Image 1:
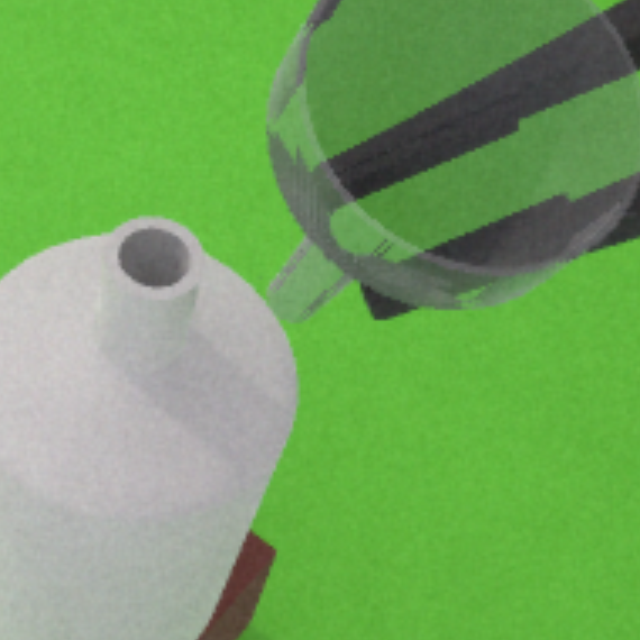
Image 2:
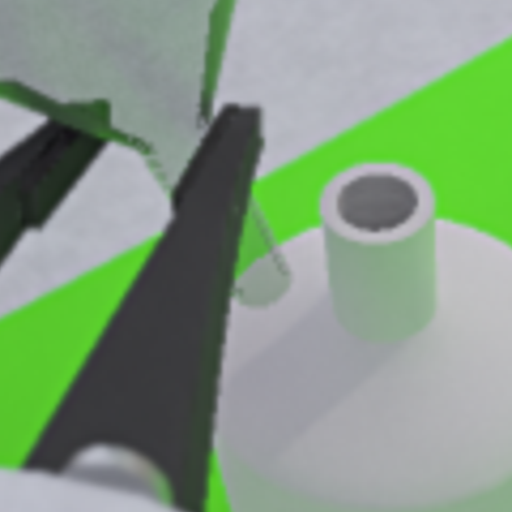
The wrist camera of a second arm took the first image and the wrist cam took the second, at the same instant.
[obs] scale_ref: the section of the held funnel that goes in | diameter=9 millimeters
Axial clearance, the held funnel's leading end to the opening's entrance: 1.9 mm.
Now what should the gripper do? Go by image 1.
Tilt the held funnel's tail end 9 degrees left and 13 degrees away from the camera, pivoting on its tip. Shift the held funnel 20 mm left and 2 mm away from the camera. Then push it straight in.
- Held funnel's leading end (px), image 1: (292, 298)
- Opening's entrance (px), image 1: (154, 257)
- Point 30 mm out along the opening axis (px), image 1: (185, 109)
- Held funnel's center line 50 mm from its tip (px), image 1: (444, 134)
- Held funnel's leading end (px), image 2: (262, 284)
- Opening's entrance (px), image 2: (377, 201)
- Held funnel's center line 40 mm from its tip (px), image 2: (114, 18)
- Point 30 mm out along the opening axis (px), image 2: (363, 7)
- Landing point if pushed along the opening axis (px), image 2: (264, 295)
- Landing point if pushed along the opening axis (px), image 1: (289, 306)
